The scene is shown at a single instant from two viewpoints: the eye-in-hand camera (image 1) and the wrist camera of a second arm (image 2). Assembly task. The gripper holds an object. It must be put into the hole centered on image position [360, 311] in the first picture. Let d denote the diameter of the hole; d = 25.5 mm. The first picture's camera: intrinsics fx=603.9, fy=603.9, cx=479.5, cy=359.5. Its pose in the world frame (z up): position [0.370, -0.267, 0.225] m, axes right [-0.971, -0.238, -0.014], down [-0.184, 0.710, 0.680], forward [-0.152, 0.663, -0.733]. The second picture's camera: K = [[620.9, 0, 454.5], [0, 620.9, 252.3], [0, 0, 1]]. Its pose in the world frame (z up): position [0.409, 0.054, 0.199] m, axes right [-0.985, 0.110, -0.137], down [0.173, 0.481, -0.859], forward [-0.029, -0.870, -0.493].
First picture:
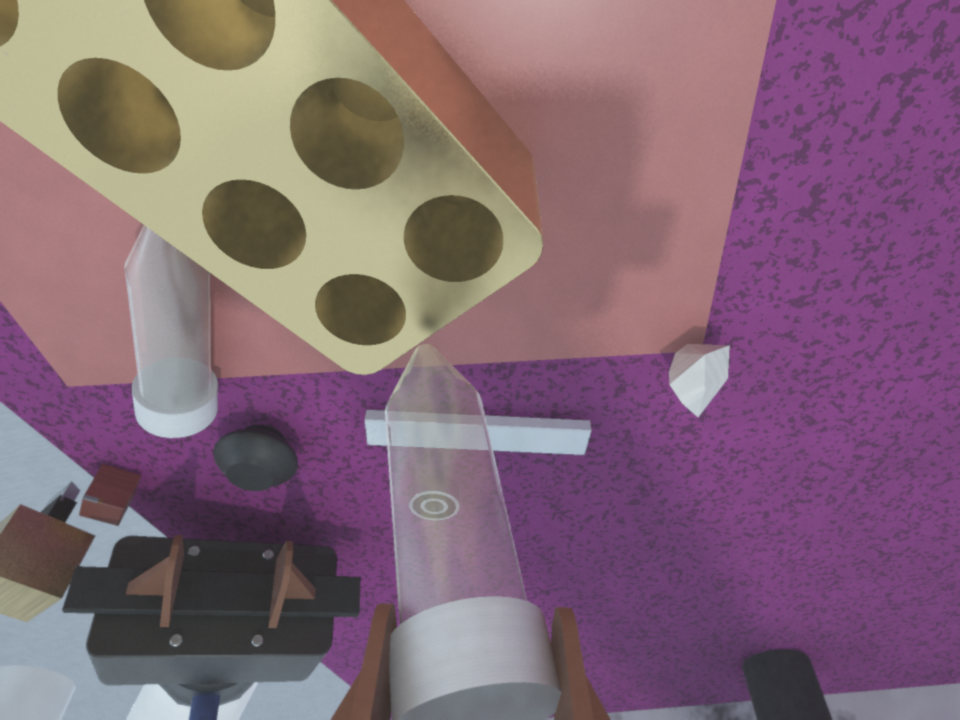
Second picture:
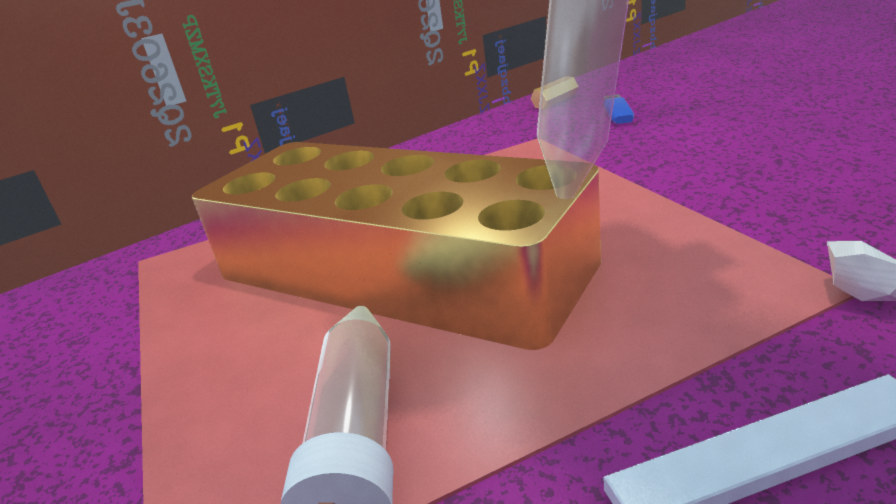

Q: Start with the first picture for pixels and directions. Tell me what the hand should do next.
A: Swing the object's back end 10° to the left, pivoting on its leading end. Shift the object 19.8 mm to the left and 5.1 mm toward the viewer. Then guide it straight in.

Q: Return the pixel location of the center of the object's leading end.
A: (425, 352)

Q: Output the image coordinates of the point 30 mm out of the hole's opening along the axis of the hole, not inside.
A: (341, 387)

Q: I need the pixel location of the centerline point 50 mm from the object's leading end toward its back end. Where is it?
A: (447, 501)

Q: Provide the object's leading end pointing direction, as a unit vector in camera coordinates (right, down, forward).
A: [-0.16, -0.68, 0.72]

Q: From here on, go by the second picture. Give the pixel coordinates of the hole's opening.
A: (511, 214)

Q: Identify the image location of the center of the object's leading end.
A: (564, 196)

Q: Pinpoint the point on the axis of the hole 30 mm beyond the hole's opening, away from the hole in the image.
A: (503, 139)

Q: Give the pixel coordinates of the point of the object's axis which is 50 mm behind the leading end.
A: (581, 56)

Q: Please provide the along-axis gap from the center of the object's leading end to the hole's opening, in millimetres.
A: 6.2 mm

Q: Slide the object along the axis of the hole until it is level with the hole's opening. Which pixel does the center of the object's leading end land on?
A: (565, 211)

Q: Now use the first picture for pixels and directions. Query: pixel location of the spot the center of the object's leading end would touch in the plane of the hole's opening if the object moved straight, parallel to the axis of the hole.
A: (427, 337)

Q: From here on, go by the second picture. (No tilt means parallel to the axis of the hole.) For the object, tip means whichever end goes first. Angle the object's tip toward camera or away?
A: away

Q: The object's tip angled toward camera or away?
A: toward

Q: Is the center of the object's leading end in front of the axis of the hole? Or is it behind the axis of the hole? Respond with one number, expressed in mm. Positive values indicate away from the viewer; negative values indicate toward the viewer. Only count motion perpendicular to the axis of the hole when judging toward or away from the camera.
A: -1.1

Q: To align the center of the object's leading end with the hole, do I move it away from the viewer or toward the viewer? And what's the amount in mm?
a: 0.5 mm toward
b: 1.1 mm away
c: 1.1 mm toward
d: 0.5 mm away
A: b
